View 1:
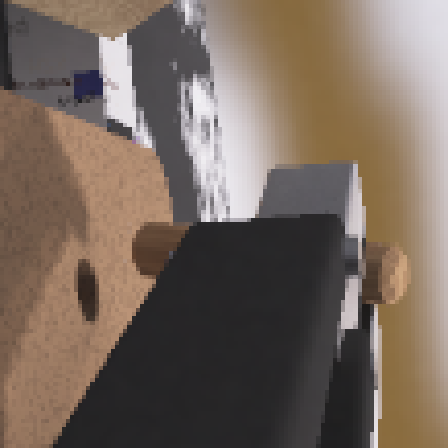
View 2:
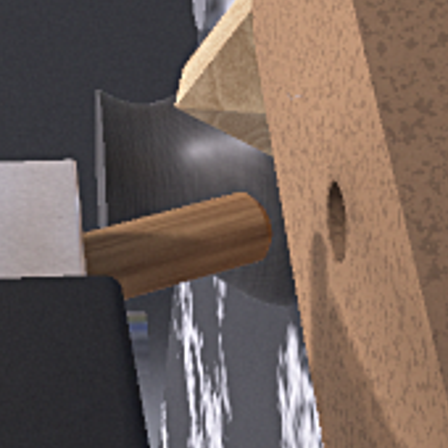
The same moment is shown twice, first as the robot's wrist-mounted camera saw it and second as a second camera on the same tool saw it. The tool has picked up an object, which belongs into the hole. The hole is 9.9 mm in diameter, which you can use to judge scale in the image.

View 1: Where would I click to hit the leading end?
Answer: (142, 249)
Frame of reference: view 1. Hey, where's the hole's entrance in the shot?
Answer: (88, 289)
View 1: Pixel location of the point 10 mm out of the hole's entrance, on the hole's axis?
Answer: (152, 284)
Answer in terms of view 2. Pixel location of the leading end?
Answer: (259, 223)
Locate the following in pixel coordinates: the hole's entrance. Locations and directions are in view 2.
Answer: (335, 222)
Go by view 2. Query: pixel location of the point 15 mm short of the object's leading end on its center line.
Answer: (154, 252)
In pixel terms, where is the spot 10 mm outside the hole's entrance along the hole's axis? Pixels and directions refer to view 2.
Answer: (254, 224)
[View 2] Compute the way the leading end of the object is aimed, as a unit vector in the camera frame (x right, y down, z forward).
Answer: [0.93, -0.19, 0.31]
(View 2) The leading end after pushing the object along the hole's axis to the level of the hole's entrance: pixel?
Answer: (322, 221)
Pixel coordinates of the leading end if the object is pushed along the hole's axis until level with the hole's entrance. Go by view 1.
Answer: (90, 253)
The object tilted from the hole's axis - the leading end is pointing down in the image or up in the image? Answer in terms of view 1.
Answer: Up
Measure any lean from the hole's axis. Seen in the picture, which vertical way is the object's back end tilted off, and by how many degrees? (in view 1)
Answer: Down, 9.3°
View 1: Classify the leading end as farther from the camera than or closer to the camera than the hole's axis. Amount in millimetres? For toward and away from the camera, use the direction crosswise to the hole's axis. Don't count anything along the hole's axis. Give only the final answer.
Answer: 3.2 mm farther
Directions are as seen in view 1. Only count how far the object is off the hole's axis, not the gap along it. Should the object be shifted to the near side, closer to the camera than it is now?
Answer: Yes
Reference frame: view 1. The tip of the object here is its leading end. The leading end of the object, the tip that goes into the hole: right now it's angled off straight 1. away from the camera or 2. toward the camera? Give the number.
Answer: 1
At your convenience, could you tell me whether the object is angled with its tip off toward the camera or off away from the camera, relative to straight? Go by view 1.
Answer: Away
